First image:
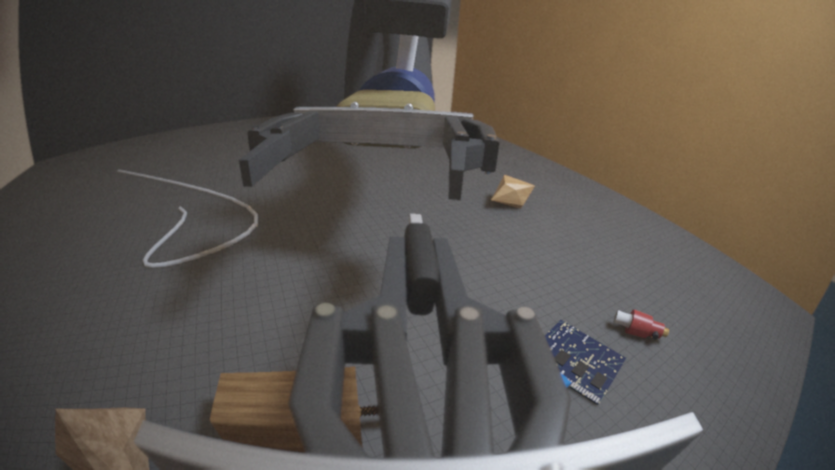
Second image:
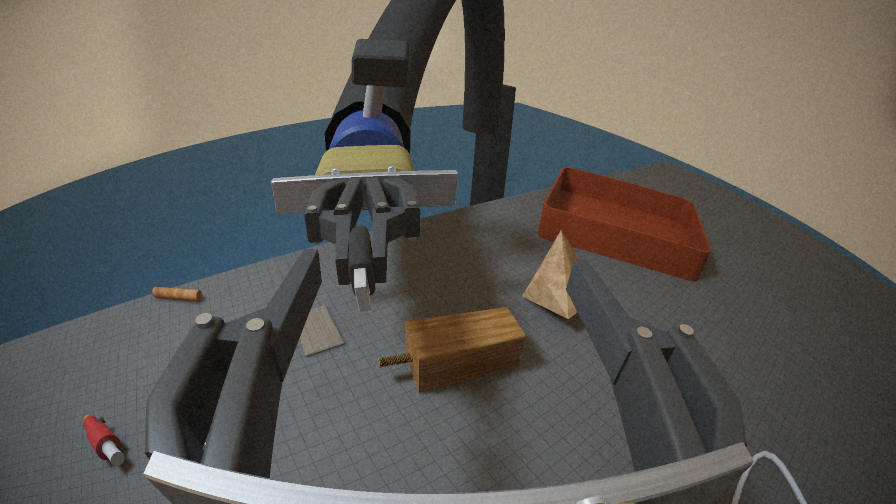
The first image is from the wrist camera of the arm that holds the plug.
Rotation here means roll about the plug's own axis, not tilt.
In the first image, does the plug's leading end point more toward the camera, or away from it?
Away
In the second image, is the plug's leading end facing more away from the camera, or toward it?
Toward
